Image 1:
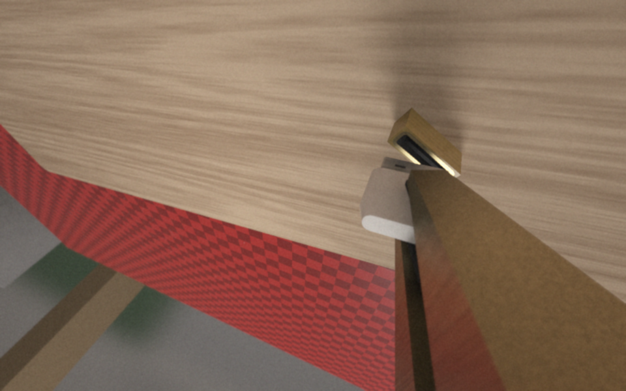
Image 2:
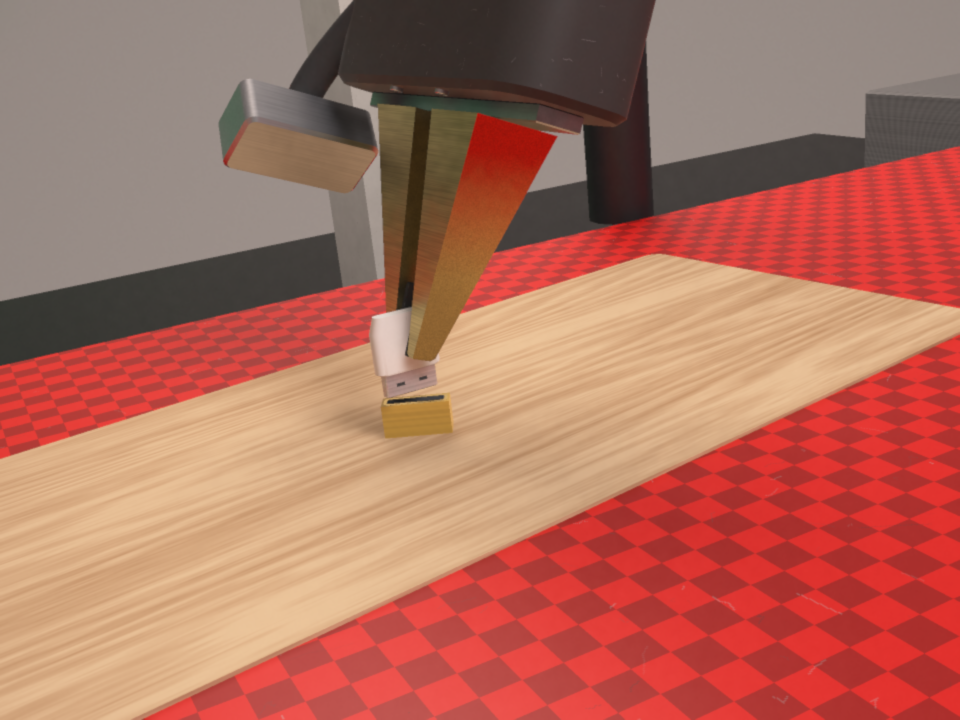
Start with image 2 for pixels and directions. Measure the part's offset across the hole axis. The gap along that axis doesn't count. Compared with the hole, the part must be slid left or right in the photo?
Right
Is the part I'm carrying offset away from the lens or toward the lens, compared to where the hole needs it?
It's offset toward the lens.
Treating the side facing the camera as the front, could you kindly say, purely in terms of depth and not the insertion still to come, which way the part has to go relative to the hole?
Toward the back
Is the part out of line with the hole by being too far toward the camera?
Yes
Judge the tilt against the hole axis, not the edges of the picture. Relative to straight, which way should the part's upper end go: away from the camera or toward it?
Its upper end should go toward the camera.
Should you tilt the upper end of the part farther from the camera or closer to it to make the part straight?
closer
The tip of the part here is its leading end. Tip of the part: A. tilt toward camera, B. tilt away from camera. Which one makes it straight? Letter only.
B
